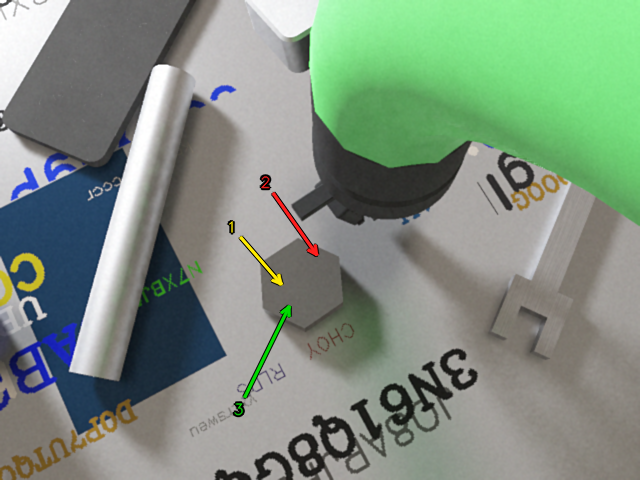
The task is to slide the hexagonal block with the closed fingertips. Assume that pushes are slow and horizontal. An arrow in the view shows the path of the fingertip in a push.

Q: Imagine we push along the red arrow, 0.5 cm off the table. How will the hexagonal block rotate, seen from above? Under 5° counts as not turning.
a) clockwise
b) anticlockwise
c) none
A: a
